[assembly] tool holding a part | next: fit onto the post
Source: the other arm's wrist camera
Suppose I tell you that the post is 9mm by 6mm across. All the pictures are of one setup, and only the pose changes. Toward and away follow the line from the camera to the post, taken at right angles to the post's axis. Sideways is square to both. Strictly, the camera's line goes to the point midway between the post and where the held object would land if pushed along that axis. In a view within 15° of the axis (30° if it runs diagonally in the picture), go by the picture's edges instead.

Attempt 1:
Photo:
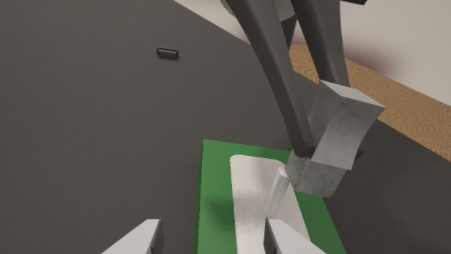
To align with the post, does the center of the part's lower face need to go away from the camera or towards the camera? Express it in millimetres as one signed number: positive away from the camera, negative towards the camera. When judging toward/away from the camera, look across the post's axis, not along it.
6.5

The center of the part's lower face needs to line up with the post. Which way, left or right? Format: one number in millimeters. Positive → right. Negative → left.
-10.4

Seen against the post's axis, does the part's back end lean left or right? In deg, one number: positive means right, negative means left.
2

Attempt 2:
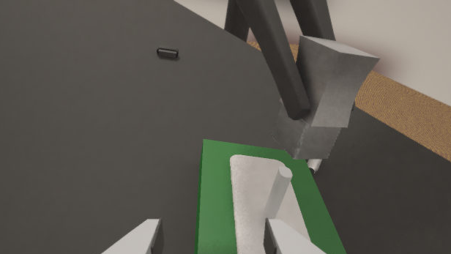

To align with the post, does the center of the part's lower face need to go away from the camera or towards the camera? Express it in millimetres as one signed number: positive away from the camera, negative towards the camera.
3.6

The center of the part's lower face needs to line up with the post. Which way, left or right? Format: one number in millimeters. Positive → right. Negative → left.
-1.4

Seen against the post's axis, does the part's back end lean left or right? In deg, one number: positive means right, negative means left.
0

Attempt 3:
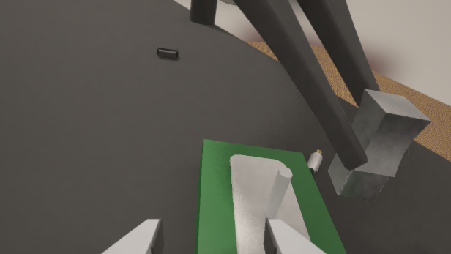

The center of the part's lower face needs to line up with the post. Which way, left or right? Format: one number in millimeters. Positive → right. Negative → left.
-28.6

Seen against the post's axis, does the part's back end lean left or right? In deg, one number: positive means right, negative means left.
0

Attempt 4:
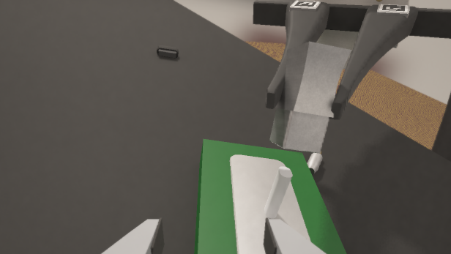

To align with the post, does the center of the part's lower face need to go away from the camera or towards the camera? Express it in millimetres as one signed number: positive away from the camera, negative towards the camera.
-1.7

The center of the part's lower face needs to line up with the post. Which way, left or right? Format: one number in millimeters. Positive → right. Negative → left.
0.7

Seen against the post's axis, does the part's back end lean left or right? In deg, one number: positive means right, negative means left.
-7

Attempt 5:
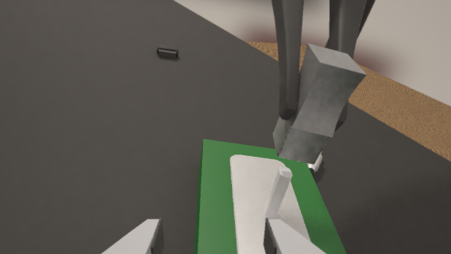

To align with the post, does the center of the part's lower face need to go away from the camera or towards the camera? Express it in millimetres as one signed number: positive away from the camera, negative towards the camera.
-2.1

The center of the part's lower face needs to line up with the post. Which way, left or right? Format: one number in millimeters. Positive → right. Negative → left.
0.8

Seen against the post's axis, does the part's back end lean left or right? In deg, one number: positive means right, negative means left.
4

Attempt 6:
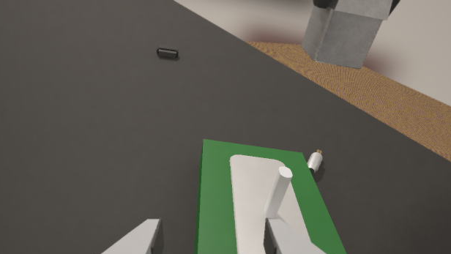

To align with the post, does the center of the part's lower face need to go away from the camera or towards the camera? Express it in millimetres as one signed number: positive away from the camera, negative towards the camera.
0.0

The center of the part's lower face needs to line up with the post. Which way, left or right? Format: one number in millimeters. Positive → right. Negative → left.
0.0

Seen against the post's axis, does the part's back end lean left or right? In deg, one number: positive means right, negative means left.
0

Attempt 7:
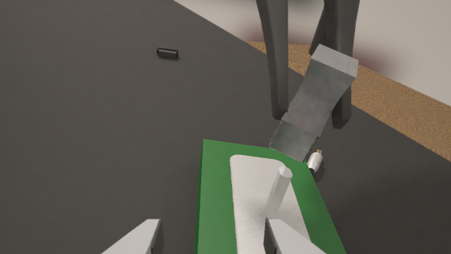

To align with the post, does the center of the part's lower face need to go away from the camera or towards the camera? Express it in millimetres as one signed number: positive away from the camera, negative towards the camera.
-6.1

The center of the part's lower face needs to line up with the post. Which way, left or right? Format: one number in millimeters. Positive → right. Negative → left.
2.5

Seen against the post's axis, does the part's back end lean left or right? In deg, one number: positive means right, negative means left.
8

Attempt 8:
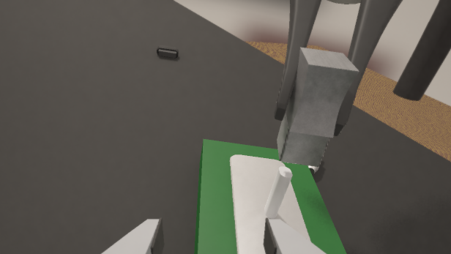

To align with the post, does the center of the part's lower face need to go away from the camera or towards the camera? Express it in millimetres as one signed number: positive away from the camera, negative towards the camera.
-0.7

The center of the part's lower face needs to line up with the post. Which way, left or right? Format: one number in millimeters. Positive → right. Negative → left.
-1.6

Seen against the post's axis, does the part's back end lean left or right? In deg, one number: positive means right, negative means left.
-3
